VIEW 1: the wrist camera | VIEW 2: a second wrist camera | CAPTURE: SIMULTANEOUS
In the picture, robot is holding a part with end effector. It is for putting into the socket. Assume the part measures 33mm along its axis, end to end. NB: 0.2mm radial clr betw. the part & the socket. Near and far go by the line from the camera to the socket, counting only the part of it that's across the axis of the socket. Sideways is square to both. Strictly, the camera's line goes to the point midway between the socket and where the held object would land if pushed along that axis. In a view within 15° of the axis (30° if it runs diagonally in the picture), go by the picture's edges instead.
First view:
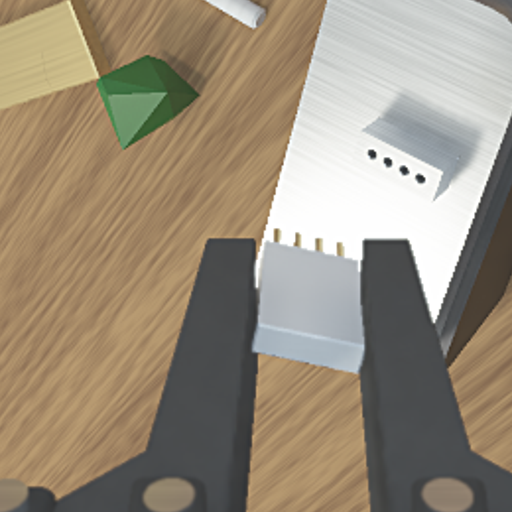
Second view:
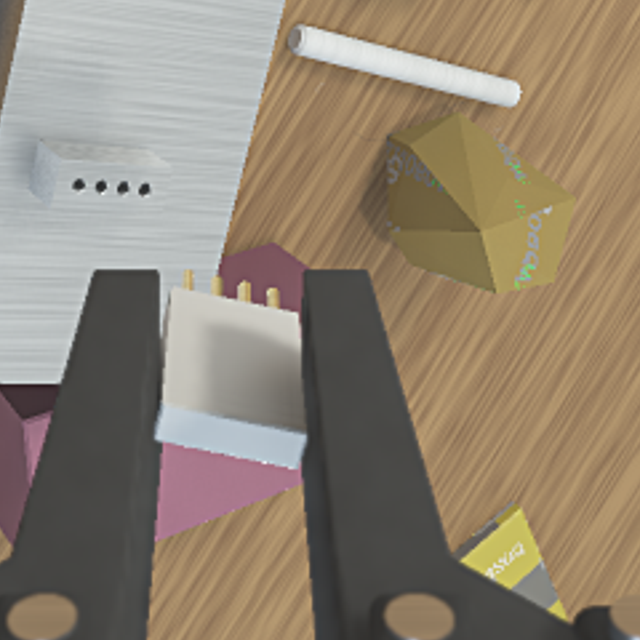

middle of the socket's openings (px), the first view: [395, 166]
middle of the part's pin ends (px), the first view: [308, 238]
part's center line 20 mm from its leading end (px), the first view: [308, 301]
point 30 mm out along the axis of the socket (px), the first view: [318, 229]
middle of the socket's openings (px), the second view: [113, 187]
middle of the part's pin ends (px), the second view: [230, 283]
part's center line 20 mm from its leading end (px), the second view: [230, 370]
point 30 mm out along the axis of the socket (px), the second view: [217, 272]
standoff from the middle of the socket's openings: 33 mm
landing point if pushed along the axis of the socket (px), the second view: [113, 188]
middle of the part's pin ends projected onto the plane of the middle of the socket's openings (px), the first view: [395, 166]
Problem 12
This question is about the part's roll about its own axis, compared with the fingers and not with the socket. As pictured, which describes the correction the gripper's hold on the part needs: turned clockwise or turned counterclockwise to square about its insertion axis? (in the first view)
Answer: It needs to be turned counterclockwise.
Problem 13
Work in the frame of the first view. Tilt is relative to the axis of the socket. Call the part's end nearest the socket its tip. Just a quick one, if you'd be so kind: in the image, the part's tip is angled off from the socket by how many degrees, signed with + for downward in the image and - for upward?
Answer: -21°
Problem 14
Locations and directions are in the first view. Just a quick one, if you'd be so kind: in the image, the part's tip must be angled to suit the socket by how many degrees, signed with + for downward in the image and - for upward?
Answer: +21°
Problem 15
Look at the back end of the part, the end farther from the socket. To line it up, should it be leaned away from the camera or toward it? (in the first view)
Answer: Away
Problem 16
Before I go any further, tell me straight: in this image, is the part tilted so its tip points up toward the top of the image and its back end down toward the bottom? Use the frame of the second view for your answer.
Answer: Yes
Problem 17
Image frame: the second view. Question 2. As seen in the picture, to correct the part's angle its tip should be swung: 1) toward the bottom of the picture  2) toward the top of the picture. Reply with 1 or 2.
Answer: 1
